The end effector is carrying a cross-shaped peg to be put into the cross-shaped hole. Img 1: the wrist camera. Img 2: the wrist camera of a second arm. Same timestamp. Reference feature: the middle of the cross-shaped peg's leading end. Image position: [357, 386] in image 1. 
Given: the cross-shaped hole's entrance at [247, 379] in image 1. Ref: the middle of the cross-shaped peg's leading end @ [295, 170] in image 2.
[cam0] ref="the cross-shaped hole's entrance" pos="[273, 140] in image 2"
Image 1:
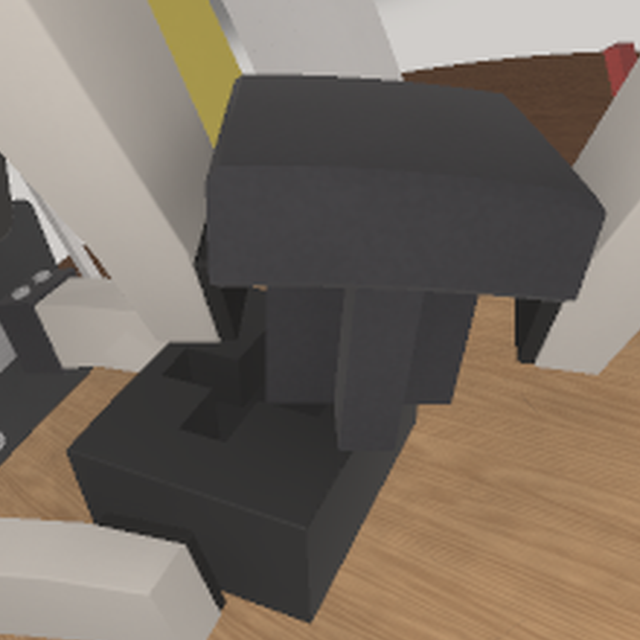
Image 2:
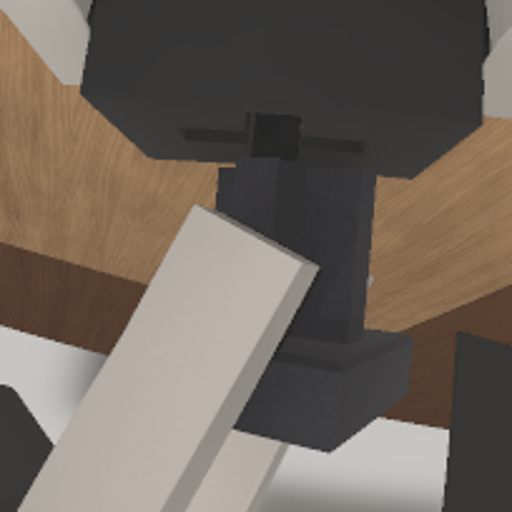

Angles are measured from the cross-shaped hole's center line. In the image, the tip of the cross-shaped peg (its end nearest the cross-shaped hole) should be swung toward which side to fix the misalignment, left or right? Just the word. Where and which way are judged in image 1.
right

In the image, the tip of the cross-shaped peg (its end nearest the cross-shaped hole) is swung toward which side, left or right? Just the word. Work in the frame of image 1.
left

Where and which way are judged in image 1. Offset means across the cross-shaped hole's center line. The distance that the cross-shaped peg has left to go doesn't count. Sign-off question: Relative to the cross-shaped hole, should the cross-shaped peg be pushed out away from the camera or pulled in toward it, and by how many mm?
Out away from the camera, 3.5 mm

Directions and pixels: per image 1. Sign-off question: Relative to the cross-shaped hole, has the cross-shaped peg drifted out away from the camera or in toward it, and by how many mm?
In toward the camera, 3.5 mm
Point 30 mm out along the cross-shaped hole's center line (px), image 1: [230, 165]

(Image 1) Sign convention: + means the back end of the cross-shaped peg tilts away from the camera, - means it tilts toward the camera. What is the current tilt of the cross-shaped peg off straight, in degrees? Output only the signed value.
-2
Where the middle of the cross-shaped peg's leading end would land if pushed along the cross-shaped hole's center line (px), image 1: [357, 391]

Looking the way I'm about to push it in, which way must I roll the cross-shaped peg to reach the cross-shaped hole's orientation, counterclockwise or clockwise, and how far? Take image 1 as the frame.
Clockwise, 27°.
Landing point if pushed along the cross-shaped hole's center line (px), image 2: [296, 164]
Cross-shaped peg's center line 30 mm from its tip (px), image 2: [279, 366]

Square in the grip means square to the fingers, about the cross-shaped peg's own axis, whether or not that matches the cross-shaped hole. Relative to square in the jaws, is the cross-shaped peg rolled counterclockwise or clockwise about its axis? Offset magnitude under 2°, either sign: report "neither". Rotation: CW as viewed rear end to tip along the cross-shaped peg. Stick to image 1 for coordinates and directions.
Counterclockwise
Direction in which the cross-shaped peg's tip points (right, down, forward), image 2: [0.08, -1.00, -0.04]
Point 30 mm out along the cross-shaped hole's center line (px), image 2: [253, 376]
